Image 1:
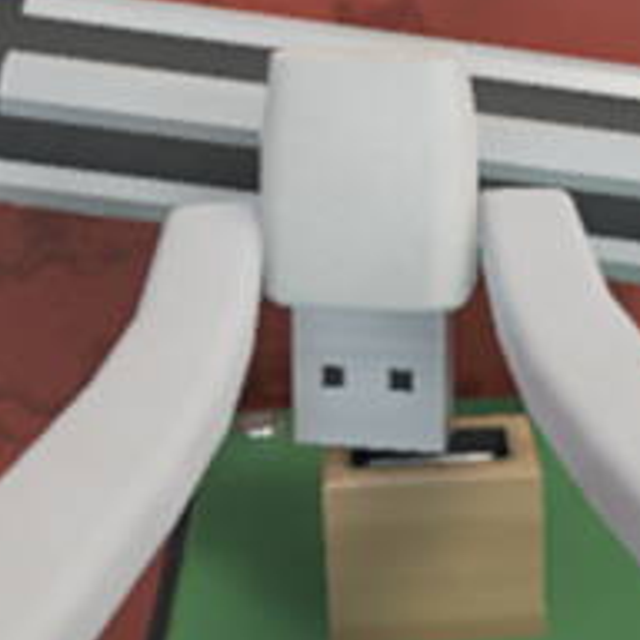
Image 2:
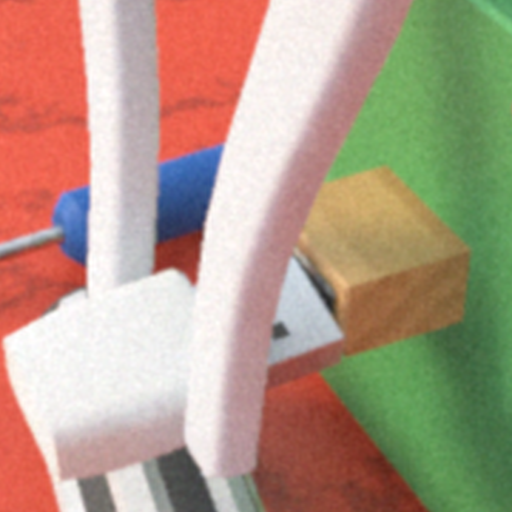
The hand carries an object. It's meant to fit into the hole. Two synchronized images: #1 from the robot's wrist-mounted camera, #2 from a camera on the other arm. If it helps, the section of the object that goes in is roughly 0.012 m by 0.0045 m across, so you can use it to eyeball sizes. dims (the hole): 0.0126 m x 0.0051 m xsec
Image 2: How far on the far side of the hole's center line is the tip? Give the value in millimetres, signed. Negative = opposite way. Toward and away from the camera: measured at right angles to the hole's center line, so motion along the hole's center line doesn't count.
-3.0
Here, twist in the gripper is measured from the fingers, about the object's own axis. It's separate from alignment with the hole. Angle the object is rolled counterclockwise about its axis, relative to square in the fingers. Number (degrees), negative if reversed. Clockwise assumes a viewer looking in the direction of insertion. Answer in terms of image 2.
-12.7
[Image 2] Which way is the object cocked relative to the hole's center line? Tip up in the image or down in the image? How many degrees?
up, 3.0°
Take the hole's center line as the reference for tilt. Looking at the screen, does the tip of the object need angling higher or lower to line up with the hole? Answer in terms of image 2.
Lower
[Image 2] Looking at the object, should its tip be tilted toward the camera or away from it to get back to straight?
away
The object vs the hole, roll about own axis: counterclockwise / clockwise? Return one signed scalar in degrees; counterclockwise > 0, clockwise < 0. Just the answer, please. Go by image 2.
-12.8
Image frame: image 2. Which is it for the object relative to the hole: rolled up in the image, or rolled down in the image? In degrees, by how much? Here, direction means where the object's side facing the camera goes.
down, 12.8°
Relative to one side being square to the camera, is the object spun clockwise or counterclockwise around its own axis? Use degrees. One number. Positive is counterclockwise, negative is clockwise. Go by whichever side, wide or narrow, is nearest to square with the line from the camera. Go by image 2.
33.1
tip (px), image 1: (373, 437)
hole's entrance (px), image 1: (429, 446)
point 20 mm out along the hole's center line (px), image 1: (421, 206)
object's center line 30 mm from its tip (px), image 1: (369, 63)
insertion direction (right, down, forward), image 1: [0.03, 0.98, 0.18]
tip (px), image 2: (317, 306)
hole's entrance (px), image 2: (304, 277)
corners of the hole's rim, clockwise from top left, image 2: (277, 224), (335, 292), (333, 332), (276, 263)
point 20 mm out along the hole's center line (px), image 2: (125, 331)
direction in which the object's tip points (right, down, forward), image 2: [0.92, -0.33, 0.19]
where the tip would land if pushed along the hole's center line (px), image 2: (325, 303)
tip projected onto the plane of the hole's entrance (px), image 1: (374, 447)
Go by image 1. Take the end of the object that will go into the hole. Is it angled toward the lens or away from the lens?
Toward the lens
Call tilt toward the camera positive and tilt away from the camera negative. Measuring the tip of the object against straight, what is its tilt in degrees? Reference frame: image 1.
+5.6°
